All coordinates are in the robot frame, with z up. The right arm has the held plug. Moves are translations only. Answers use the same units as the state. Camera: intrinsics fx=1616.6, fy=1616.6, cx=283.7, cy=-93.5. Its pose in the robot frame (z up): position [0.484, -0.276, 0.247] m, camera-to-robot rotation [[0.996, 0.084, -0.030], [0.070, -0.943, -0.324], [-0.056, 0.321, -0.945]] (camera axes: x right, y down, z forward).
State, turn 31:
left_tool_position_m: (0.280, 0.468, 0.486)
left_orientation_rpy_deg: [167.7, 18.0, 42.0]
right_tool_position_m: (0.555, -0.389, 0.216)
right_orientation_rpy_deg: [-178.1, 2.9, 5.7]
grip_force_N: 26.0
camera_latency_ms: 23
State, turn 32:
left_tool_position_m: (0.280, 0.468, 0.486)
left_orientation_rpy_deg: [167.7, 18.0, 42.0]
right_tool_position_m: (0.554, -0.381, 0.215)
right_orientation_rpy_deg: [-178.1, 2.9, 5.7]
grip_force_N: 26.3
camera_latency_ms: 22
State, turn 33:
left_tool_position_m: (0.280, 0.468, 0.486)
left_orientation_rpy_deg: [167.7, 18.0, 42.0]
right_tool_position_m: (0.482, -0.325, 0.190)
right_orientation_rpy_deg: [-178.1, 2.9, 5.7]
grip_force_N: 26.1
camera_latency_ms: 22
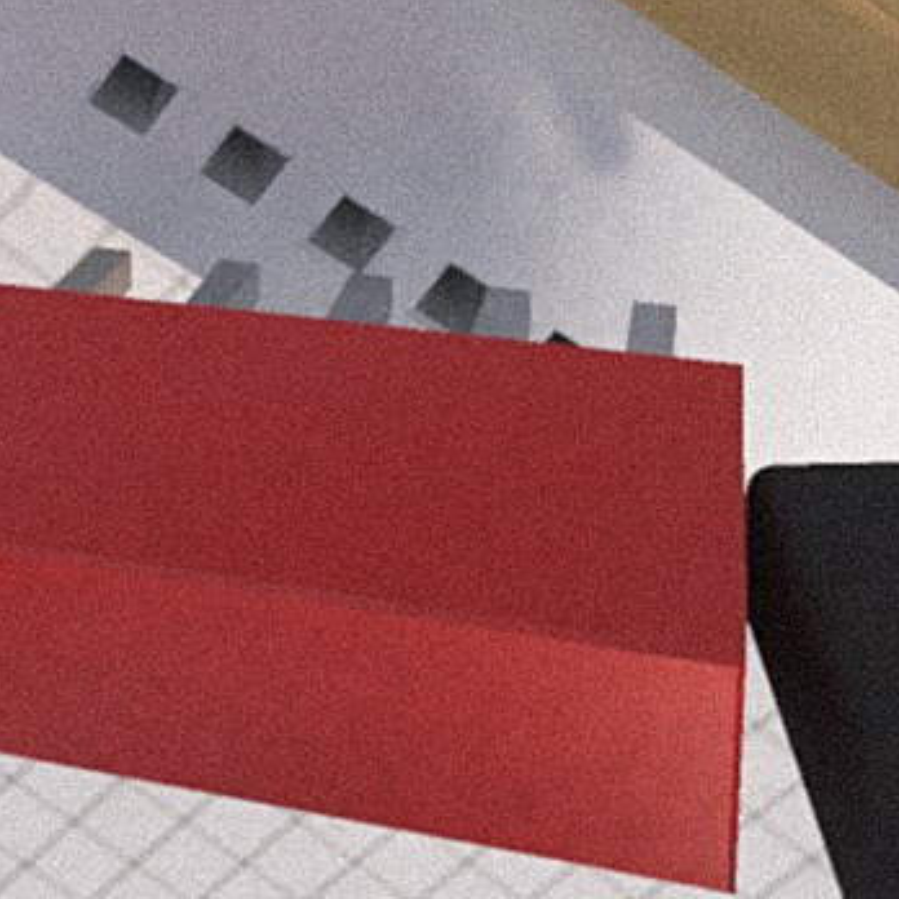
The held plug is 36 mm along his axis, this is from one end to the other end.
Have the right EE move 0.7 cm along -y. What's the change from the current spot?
(0.000, -0.007, 0.000)
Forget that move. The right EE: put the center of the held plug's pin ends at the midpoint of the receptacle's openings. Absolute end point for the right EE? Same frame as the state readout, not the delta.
(0.481, -0.325, 0.185)
